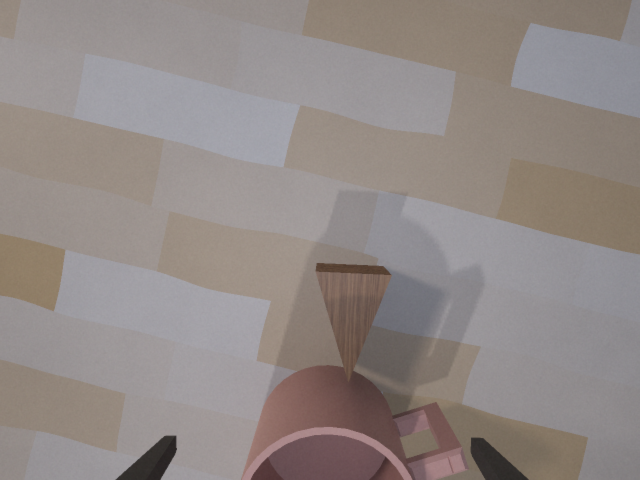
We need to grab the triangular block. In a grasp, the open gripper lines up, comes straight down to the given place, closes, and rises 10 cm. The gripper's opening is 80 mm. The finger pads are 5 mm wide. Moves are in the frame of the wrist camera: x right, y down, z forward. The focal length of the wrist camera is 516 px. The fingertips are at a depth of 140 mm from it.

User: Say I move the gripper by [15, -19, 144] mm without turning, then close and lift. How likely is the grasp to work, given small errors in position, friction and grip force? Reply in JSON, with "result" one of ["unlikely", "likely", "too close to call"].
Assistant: {"result": "too close to call"}

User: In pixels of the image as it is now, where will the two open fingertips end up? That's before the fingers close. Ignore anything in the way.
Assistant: [276, 306] and [421, 307]
